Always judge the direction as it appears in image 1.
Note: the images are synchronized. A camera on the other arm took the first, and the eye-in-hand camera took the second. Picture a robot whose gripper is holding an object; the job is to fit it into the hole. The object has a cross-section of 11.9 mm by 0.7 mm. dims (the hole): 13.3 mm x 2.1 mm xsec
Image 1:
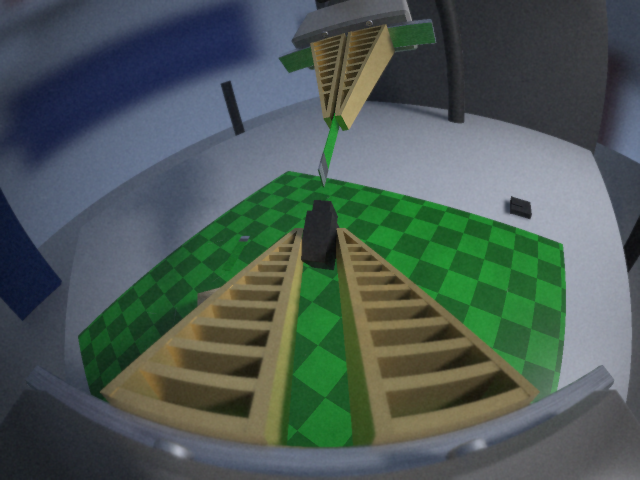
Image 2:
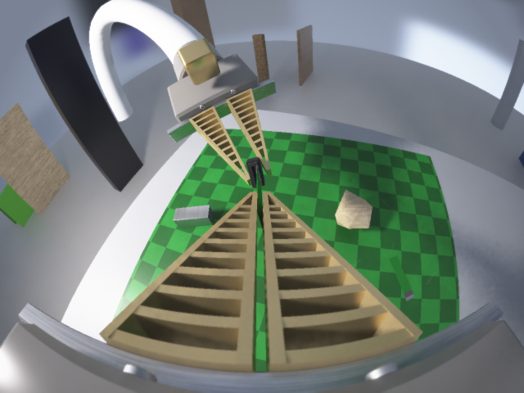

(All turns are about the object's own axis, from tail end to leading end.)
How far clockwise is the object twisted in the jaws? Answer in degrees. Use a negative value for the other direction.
13.3
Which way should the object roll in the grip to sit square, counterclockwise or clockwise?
counterclockwise
